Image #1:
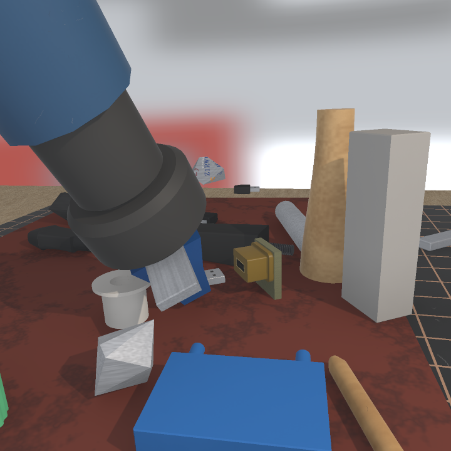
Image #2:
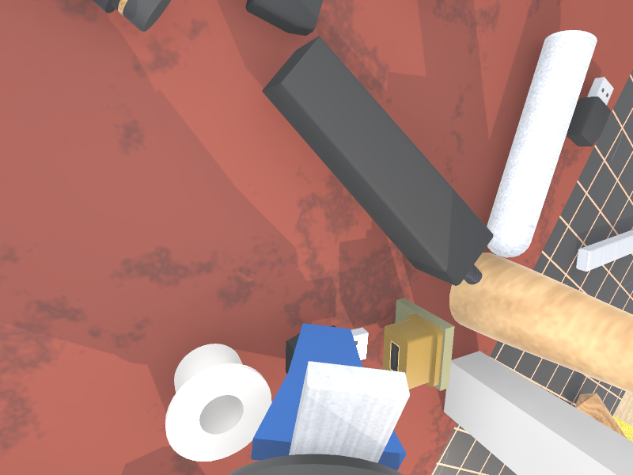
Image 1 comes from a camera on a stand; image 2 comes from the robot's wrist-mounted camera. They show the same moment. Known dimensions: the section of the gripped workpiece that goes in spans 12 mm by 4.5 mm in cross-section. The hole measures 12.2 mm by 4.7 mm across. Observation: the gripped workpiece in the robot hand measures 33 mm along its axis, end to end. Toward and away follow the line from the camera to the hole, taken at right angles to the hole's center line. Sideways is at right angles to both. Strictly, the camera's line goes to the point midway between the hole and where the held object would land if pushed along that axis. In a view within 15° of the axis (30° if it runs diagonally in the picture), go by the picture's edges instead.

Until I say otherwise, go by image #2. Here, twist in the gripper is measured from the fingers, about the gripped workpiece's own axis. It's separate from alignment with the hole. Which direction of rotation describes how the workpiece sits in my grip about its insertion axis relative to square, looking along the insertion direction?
Counterclockwise
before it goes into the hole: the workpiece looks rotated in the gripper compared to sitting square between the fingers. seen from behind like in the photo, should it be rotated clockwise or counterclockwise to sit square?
clockwise
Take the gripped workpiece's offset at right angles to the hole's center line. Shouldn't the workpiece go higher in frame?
No
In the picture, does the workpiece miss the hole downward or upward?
It misses upward in the picture.
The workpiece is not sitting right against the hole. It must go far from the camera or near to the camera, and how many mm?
Near to the camera, by 2 mm.
